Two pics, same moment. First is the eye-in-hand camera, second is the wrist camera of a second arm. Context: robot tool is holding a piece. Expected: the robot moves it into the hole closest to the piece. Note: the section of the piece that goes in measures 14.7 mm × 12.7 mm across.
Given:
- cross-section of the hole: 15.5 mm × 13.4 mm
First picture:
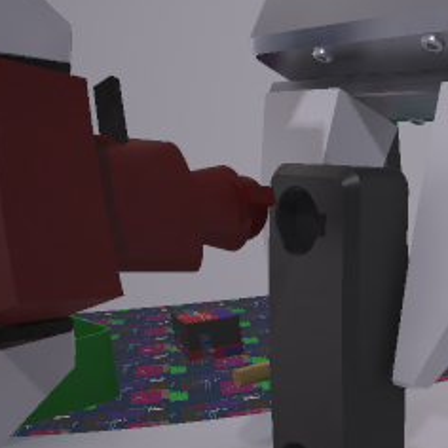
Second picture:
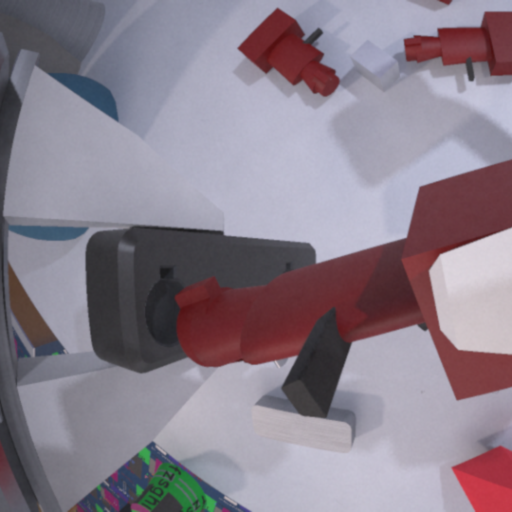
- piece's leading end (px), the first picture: (244, 208)
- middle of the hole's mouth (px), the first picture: (296, 221)
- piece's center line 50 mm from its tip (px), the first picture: (31, 198)
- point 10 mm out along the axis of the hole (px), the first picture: (256, 222)
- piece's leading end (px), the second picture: (201, 332)
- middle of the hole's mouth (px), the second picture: (170, 311)
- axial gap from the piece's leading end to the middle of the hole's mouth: 11.3 mm
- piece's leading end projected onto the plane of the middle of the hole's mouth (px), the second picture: (162, 326)
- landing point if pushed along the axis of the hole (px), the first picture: (288, 207)
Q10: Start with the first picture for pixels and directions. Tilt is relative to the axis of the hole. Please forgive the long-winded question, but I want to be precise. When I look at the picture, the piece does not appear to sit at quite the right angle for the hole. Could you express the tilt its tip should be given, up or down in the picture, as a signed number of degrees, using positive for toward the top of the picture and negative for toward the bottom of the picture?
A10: +1.7°
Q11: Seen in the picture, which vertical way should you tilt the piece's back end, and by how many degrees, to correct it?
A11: Down, 1.7°
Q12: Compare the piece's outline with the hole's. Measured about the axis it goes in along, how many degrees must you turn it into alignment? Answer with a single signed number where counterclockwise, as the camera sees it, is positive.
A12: -22.4 degrees
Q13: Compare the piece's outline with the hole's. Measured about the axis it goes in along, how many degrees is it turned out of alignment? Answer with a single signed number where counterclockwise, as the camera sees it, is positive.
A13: +22.4 degrees
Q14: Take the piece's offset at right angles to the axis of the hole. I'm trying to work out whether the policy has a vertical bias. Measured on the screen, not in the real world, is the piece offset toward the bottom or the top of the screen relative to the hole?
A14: Top
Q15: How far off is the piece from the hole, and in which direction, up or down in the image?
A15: 2.8 mm up
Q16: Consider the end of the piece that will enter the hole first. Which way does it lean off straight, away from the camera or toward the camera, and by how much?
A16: Away from the camera, 16.4°
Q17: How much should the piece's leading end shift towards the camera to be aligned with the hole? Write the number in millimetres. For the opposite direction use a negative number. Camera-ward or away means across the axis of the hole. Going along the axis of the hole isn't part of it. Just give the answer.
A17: 2.2
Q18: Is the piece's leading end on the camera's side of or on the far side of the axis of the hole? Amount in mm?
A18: far side, 2.2 mm
